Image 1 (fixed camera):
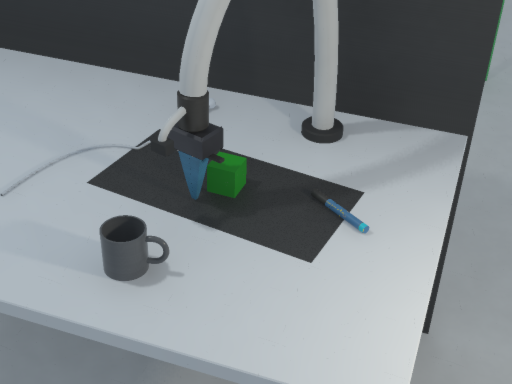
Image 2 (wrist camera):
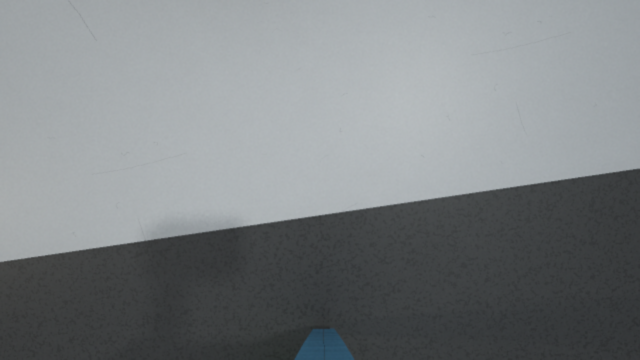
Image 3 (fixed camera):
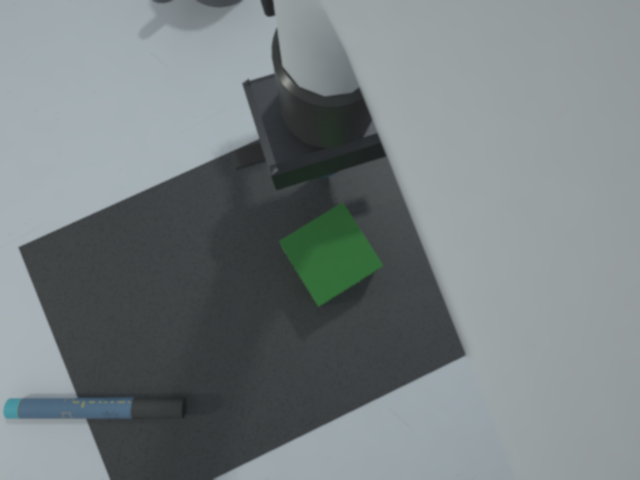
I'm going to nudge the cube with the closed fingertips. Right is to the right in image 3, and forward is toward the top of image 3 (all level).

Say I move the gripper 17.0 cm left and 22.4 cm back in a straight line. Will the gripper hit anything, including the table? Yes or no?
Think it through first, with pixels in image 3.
Path of the gripper's tip: [324, 174] to [112, 447]
Height above the table: 0.4 cm to 0.4 cm
After 6.7 cm, a finger hits the cube at [295, 231].
Answer: Yes
